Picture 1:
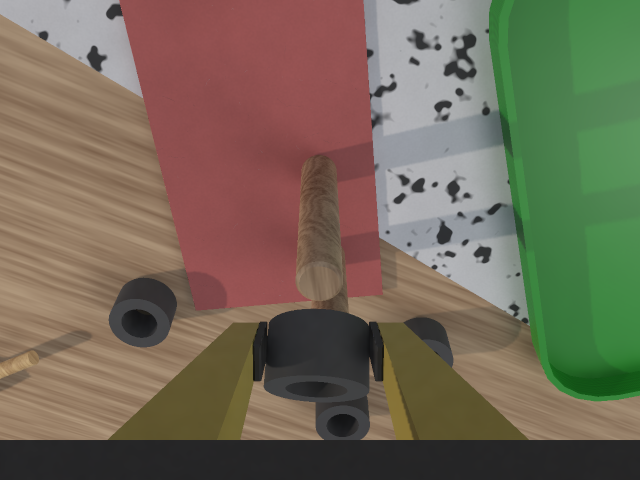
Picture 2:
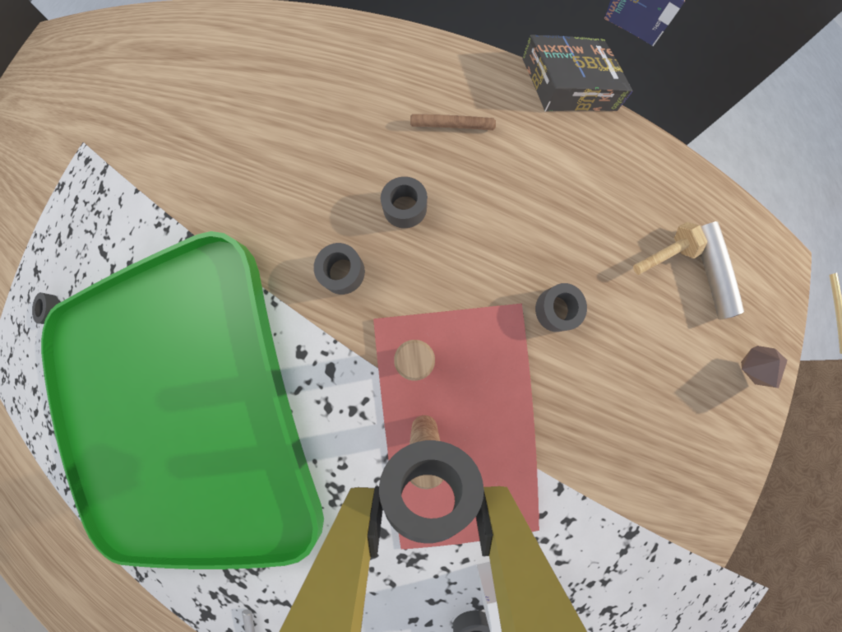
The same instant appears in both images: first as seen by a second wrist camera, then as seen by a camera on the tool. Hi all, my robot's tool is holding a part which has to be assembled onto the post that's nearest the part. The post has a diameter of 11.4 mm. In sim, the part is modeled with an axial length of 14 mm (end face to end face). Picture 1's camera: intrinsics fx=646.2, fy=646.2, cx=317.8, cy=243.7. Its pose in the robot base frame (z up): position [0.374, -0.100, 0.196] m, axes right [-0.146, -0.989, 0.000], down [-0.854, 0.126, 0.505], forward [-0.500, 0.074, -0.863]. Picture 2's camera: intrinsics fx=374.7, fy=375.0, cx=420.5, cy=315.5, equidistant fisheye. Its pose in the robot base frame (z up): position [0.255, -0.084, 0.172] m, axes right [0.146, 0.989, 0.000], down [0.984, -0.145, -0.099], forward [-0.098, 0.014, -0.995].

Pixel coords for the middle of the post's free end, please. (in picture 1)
[319, 283]
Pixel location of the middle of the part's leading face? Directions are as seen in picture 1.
[319, 326]
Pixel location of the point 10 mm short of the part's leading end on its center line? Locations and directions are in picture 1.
[317, 372]
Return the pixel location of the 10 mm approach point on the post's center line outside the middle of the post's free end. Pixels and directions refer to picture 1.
[319, 308]
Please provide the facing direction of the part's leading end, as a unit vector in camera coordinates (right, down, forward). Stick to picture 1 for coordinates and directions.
[0.04, -0.89, 0.45]
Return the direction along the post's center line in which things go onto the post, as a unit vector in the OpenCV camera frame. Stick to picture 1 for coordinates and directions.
[0.00, -0.51, 0.86]
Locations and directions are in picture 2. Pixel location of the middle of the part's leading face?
[427, 500]
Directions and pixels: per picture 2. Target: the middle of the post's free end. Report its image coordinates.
[426, 471]
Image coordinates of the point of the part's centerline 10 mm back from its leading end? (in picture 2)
[430, 491]
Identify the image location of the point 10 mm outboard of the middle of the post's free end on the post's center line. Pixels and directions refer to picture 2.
[427, 483]
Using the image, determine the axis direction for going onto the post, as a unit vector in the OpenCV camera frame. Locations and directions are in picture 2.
[0.00, 0.10, 1.00]
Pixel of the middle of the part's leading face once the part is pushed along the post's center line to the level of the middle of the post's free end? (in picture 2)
[426, 476]
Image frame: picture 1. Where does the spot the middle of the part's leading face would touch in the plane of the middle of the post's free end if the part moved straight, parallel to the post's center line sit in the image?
[319, 279]
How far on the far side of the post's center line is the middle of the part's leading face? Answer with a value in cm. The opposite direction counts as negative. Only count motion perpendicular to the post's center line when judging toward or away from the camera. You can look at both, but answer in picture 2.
0.13
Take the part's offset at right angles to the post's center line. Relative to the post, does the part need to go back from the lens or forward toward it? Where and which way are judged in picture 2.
Forward toward the lens, 1.3 mm.
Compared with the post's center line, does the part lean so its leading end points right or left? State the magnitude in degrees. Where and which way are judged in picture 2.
left, 4 deg
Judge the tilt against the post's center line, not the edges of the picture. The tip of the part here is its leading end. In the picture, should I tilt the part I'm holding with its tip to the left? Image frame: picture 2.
No
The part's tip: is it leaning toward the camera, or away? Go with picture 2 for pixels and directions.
away
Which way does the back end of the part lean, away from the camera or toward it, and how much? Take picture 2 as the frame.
Toward the camera, 33 degrees.
